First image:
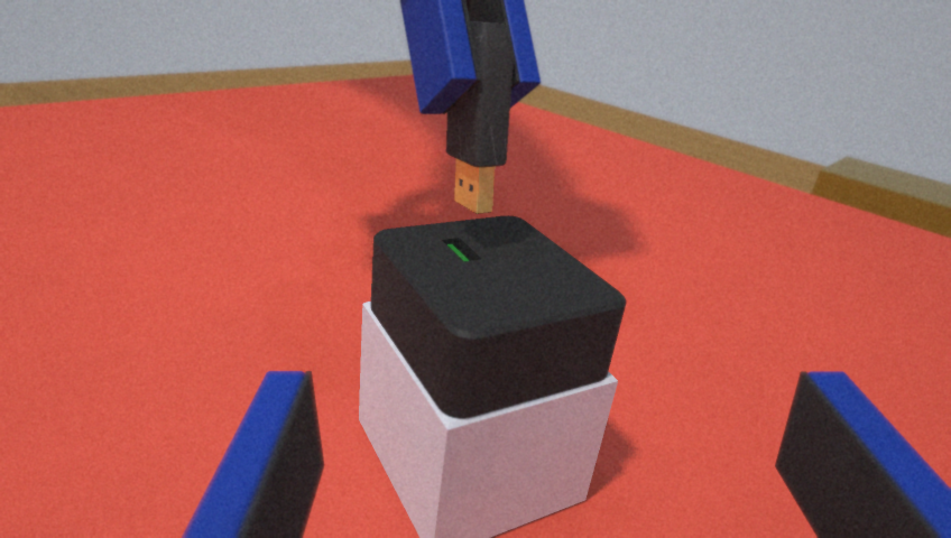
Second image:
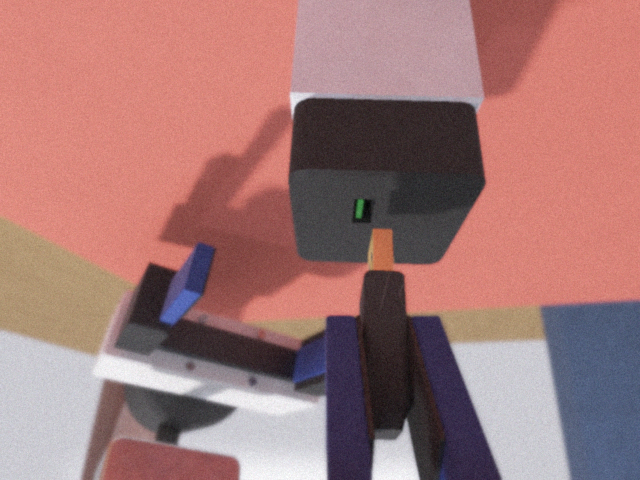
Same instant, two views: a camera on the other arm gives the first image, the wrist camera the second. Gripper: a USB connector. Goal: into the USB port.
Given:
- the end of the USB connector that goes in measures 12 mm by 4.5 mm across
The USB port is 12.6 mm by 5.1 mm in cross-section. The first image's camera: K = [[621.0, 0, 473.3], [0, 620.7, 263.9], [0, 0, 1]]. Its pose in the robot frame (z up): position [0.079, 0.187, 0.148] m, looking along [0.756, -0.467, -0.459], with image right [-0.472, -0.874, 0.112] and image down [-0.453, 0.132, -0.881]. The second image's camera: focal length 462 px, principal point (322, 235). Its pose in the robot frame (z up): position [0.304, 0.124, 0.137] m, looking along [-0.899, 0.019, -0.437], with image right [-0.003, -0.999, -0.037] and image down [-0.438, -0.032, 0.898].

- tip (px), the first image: (472, 206)
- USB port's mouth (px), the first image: (461, 249)
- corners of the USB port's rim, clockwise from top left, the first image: (441, 239), (459, 237), (482, 259), (464, 261)
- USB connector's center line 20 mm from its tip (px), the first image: (476, 126)
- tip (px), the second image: (379, 242)
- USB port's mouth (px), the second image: (363, 211)
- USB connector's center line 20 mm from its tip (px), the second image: (381, 320)
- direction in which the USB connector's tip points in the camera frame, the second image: [0.05, -0.84, 0.54]
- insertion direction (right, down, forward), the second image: [0.04, -0.90, 0.44]
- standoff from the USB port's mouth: 9.9 mm
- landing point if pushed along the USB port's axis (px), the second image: (379, 206)
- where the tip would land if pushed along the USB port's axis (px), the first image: (468, 242)

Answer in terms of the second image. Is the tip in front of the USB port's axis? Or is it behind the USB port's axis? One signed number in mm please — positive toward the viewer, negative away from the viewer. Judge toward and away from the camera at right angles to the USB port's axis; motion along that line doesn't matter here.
2.8

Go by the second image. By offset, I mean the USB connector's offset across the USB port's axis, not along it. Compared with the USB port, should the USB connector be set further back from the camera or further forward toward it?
Further back

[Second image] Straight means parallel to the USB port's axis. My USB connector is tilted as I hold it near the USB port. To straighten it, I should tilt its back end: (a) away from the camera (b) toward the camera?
a

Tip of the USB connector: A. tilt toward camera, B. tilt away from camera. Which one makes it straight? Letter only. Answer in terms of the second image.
A
